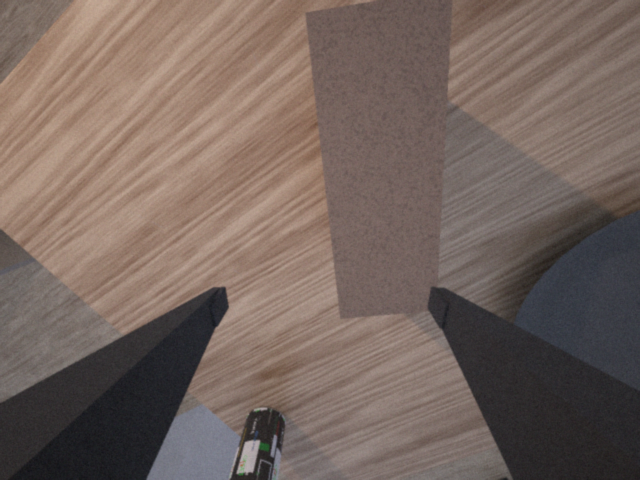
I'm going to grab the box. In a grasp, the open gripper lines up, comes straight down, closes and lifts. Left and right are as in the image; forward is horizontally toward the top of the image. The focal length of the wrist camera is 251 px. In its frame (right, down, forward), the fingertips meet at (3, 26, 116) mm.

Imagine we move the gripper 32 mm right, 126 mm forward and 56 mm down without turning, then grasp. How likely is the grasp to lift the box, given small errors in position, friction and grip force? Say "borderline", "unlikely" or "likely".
borderline
